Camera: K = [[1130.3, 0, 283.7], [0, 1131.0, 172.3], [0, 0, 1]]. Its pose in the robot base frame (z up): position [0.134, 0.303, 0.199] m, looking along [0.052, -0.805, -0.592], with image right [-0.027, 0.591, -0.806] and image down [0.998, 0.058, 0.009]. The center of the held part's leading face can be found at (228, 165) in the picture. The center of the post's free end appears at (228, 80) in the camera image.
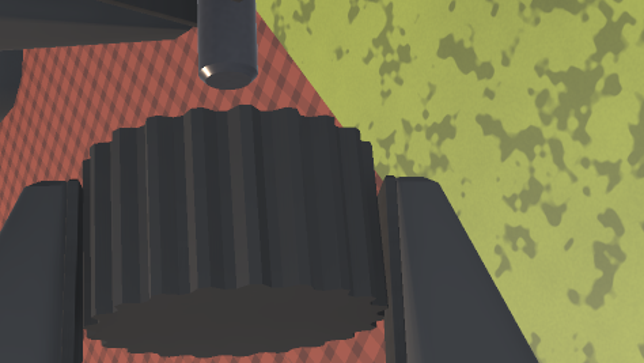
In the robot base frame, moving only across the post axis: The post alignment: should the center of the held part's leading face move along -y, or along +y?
+y
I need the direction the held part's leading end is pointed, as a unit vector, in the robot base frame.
[-0.91, -0.38, -0.16]
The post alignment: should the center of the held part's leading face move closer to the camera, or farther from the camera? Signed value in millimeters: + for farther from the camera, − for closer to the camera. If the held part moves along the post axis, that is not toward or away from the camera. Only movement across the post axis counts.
-1
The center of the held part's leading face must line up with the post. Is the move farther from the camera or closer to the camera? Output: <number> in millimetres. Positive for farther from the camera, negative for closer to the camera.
-1
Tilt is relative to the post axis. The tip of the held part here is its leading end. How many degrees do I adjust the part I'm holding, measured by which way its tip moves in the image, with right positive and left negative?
2°
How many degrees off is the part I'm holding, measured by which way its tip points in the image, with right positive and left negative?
-2°
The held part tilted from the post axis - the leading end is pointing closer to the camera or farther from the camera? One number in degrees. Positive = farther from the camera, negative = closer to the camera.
2
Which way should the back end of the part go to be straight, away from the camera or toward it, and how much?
Away from the camera, 2 degrees.
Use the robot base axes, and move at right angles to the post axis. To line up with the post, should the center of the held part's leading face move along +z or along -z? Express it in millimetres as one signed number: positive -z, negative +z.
-1
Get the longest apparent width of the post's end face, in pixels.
46 px
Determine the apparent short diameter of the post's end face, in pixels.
18 px
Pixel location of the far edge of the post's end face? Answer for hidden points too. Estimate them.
(228, 89)
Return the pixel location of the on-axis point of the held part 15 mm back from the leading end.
(236, 302)
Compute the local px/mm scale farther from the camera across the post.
3.8
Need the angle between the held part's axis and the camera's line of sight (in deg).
69 deg
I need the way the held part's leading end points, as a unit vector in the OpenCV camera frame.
[-0.07, -0.93, 0.36]
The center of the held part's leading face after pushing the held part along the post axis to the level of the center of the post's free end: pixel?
(227, 85)
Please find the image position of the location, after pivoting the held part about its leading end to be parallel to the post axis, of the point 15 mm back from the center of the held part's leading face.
(232, 304)
